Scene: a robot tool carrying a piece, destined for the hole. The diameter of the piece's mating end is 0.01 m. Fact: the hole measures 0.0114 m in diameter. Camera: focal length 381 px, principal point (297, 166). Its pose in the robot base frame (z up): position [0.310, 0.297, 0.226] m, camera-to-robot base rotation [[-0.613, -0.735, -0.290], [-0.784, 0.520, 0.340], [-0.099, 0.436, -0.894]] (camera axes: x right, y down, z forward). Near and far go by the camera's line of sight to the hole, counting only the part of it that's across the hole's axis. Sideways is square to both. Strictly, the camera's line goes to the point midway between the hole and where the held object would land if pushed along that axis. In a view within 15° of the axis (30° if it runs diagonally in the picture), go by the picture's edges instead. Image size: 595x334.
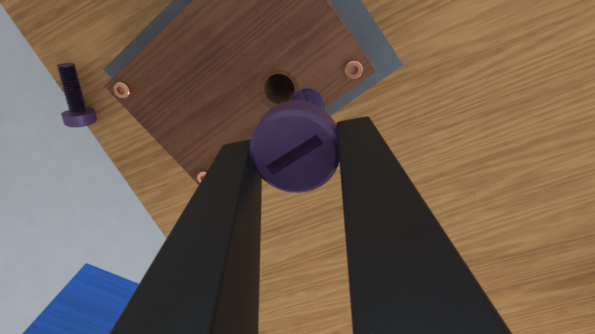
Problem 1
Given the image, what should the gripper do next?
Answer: Shift the piece 10.3 mm left and 8.4 mm to the far side. Then slide it straight in.
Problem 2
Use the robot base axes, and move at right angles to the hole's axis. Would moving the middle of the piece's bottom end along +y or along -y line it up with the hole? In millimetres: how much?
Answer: +y, 12.4 mm
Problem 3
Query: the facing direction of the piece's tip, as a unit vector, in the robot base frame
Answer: [0.00, 0.00, -1.00]
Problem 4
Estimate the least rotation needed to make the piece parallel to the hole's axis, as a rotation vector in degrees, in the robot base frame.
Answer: [0, 0, 0]
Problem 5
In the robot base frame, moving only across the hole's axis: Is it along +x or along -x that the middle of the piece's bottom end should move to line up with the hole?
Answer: +x
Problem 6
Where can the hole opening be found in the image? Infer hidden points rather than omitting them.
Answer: (278, 90)
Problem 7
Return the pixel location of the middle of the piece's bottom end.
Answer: (307, 103)
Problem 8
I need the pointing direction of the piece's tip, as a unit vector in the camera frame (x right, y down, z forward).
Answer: [0.10, -0.44, 0.89]
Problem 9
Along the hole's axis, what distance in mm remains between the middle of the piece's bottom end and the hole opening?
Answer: 28.3 mm
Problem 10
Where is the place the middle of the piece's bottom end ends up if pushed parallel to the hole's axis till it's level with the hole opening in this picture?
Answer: (313, 81)
